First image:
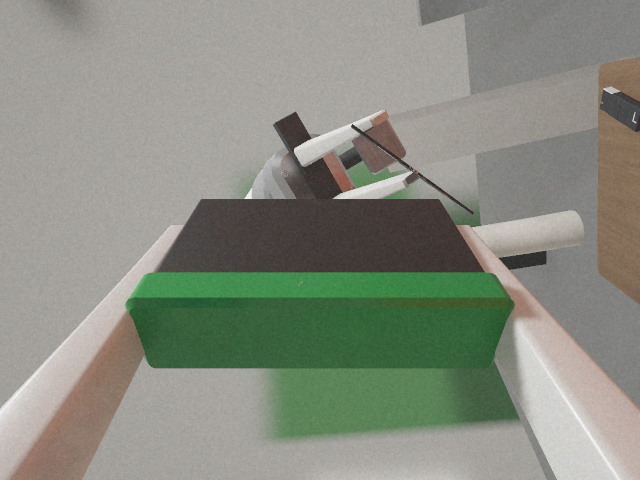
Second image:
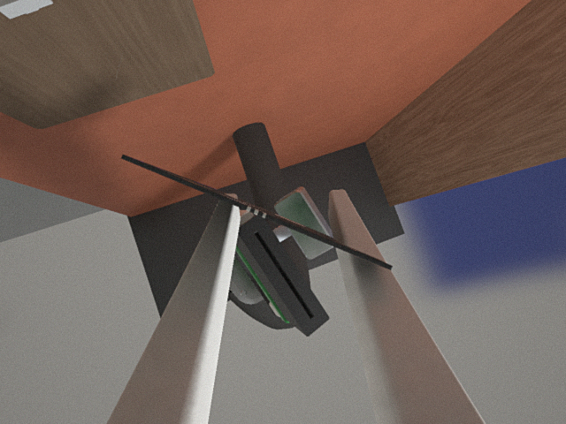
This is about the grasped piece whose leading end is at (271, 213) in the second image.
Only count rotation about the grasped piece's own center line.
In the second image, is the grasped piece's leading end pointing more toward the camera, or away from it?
away
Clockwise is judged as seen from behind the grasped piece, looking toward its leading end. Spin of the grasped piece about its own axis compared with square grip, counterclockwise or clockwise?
clockwise
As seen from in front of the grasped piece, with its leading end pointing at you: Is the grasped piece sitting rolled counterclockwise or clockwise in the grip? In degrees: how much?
counterclockwise, 24.7°
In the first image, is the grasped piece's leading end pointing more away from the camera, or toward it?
toward
